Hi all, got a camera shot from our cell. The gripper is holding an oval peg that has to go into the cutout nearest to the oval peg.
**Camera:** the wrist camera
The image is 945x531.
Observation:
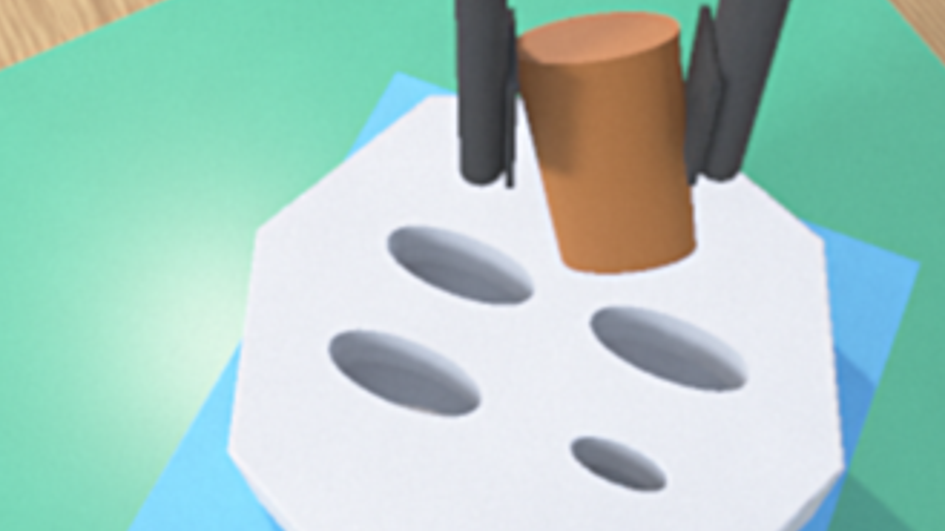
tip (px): (628, 253)
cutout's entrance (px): (619, 463)
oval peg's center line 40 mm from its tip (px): (596, 62)
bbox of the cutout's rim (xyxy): [570, 436, 668, 491]
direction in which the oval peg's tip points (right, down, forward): [0.19, 0.53, 0.83]
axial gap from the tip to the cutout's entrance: 89 mm
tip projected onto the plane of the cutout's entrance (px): (597, 460)
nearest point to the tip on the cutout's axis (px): (659, 256)
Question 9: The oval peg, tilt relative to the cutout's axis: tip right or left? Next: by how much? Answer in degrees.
right, 9 degrees
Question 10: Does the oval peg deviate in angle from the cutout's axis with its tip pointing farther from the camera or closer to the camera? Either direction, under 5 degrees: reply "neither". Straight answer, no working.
neither
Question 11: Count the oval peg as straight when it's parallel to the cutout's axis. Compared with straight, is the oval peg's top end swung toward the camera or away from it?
The top end is swung away from the camera.
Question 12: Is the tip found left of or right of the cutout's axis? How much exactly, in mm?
left, 4 mm
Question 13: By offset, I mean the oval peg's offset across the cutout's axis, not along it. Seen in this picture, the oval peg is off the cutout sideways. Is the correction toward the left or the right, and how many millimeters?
Toward the right, 4 mm
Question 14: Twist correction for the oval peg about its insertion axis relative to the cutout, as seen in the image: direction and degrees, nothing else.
clockwise 26°
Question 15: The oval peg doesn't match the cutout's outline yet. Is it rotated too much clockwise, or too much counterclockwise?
It's rotated too much counterclockwise.
